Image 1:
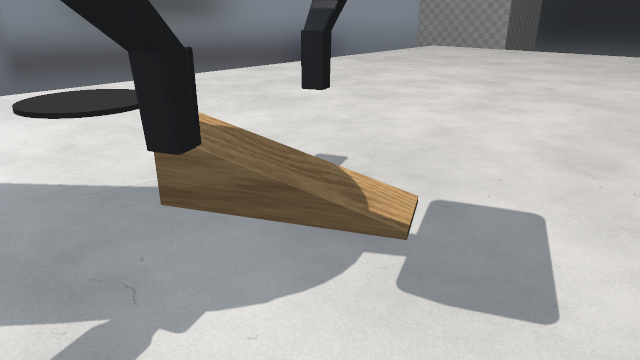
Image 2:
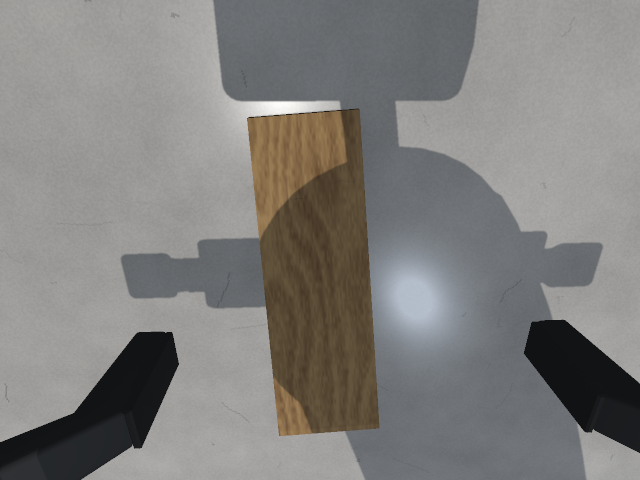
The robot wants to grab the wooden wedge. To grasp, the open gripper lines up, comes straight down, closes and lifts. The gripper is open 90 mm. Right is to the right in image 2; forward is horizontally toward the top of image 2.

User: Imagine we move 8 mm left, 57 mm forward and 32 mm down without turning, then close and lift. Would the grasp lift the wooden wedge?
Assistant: No.
